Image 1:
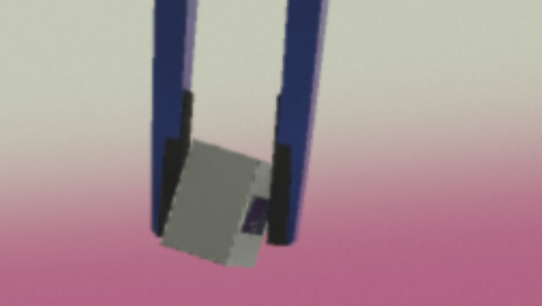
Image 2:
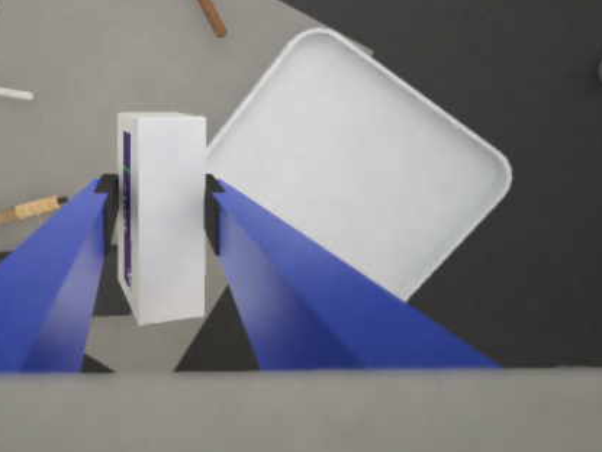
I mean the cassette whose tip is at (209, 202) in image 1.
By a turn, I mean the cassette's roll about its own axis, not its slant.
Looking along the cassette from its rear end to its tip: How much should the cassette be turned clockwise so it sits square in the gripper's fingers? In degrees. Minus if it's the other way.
14
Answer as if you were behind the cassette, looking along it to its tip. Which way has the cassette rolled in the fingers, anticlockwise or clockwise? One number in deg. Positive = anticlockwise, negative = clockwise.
14
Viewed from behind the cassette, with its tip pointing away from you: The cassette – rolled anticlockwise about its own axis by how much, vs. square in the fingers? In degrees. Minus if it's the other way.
14
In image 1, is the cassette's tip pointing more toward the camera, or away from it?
toward
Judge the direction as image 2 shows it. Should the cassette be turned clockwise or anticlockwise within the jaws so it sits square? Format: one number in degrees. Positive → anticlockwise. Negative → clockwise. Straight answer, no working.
-14
